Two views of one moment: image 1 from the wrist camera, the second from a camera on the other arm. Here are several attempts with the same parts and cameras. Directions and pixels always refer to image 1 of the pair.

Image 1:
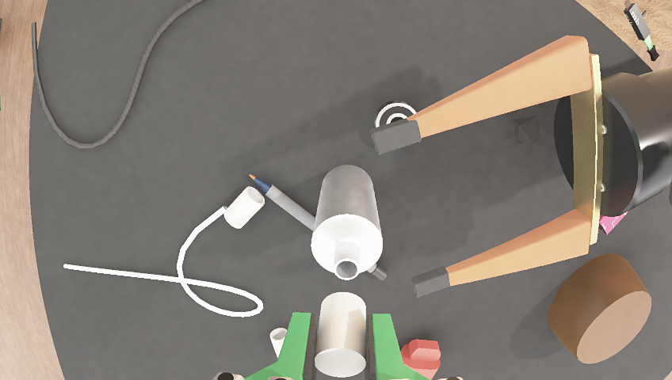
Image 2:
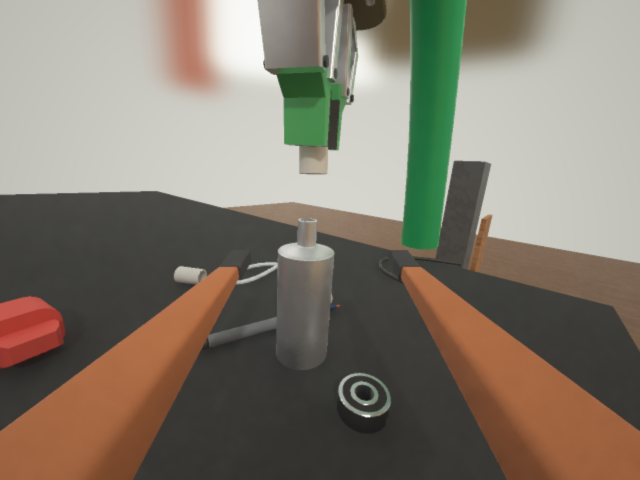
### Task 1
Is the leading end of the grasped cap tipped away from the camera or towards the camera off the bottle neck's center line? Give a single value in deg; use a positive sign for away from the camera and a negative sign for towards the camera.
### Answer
-4
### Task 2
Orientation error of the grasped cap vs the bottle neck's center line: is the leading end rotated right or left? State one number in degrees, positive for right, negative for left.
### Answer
2
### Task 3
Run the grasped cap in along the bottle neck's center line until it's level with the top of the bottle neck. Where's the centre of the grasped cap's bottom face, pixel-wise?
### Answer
(344, 266)

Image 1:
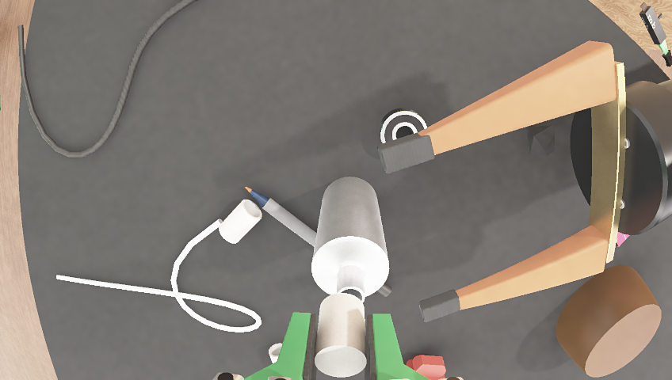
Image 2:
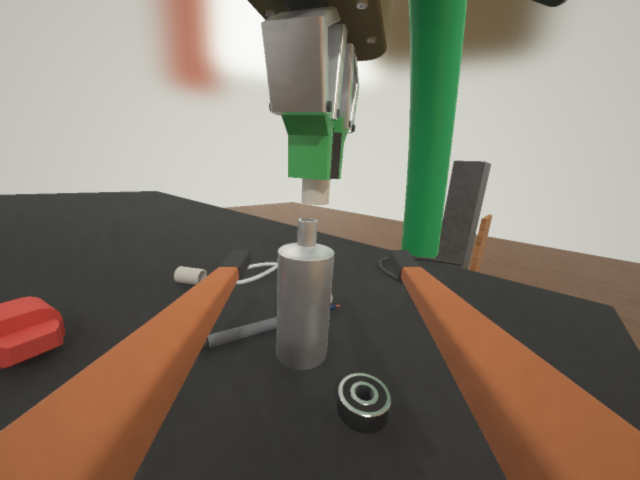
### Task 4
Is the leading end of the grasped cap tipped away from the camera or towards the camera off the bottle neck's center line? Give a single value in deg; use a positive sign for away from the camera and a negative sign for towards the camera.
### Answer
0
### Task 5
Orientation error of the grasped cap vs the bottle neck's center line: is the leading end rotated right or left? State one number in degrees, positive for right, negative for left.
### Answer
0
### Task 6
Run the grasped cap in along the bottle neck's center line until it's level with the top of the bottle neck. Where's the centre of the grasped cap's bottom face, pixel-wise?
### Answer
(342, 292)

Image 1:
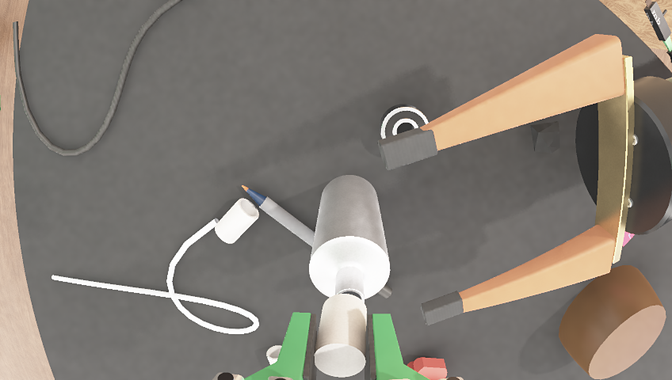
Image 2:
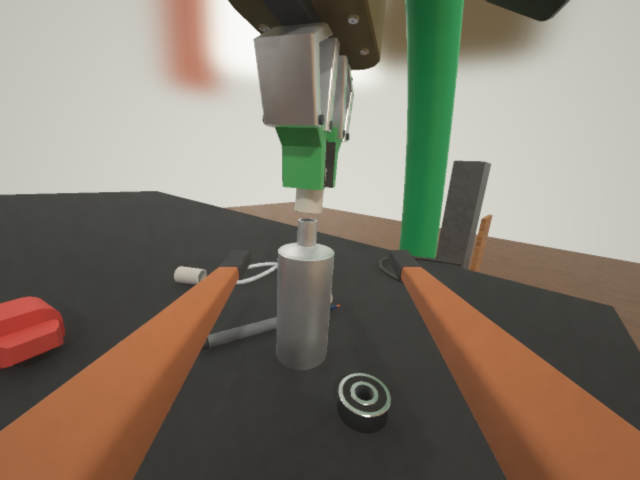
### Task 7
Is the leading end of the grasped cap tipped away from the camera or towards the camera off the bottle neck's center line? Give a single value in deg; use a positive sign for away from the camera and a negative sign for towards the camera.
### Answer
2
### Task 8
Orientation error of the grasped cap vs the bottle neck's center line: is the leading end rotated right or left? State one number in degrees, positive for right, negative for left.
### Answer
3
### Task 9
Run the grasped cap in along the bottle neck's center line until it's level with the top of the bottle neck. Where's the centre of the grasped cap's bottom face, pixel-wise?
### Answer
(344, 302)

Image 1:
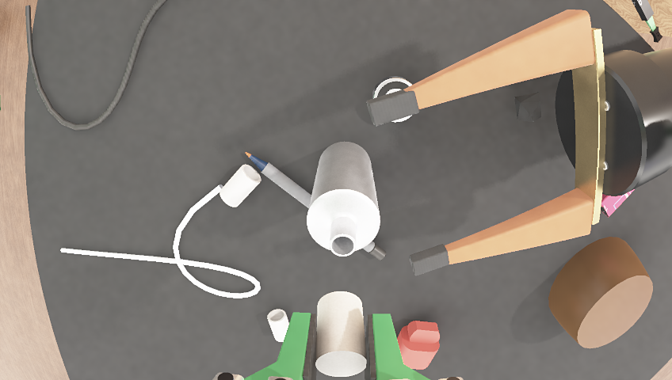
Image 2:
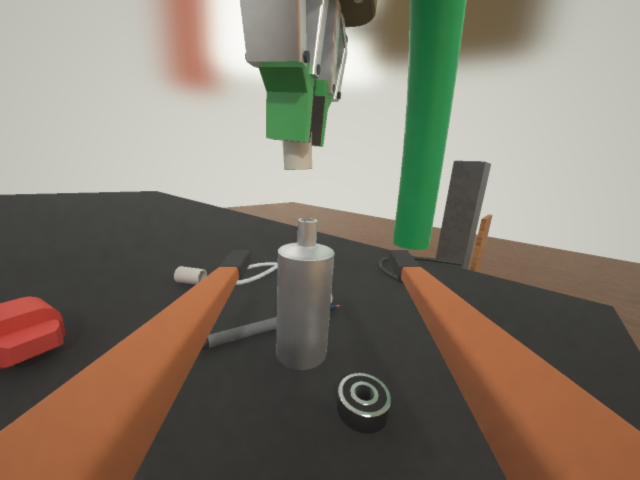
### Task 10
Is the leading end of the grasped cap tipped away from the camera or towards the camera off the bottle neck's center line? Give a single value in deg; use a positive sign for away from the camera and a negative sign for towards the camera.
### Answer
-5
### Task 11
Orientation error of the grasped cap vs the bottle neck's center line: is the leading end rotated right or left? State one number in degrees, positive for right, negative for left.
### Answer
-3
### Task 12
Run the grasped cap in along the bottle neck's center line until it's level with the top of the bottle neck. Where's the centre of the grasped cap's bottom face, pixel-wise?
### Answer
(341, 259)

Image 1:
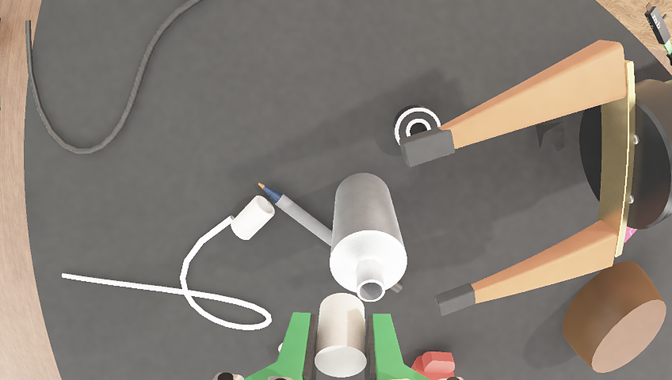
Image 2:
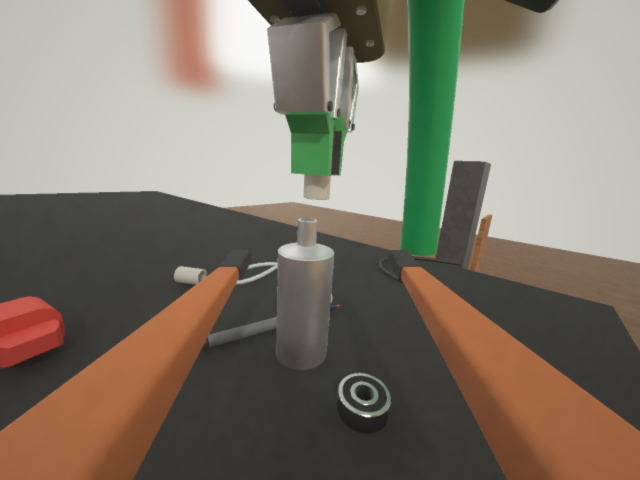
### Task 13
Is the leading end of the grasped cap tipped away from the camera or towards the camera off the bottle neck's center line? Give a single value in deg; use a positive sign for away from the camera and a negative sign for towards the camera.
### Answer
0
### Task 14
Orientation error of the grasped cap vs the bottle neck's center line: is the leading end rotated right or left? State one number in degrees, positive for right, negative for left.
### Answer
0
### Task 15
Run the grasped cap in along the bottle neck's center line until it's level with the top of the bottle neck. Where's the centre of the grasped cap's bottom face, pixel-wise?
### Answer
(342, 289)

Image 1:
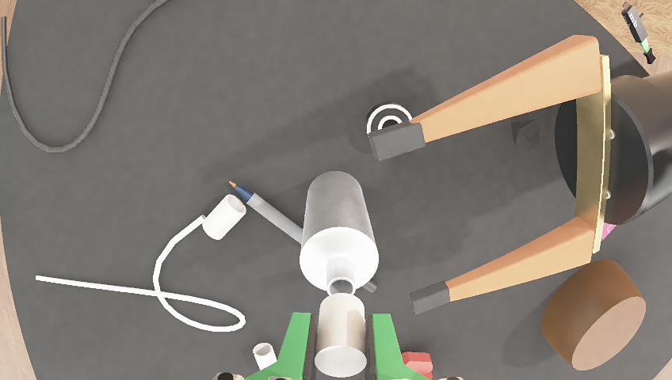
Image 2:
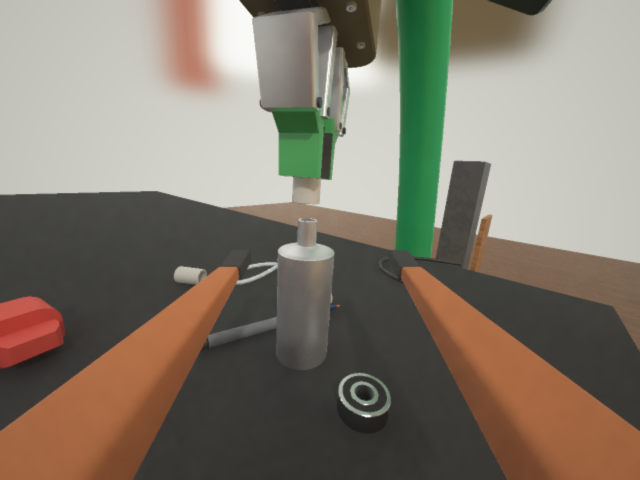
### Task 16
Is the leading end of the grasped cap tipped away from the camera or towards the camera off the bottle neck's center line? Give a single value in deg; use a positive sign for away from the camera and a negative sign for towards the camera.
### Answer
0
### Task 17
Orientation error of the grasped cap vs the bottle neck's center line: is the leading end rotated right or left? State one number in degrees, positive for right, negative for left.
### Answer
4
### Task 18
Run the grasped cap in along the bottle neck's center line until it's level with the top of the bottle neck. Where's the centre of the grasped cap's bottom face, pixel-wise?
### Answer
(340, 292)
